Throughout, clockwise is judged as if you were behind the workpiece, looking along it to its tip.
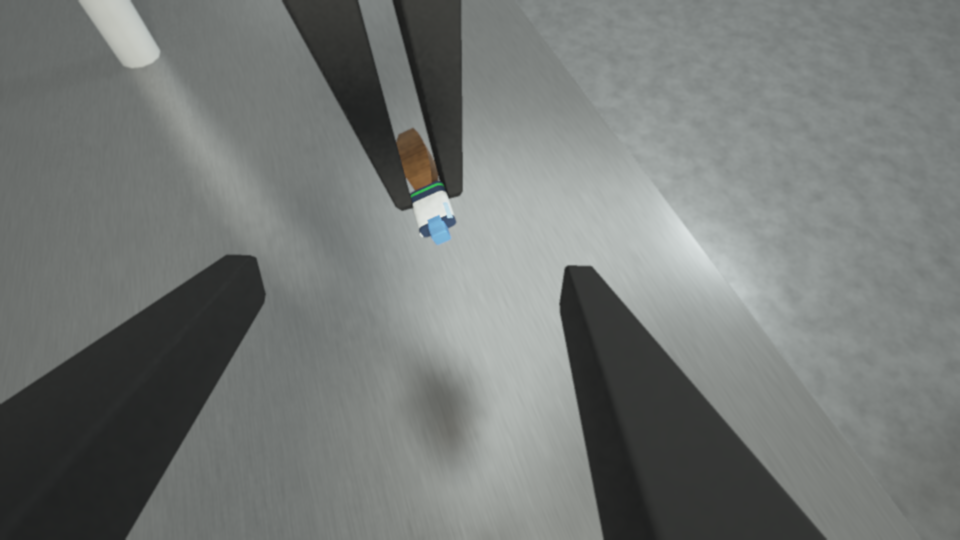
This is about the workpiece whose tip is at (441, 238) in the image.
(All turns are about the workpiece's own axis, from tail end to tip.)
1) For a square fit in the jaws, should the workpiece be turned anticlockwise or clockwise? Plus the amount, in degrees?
17 degrees anticlockwise
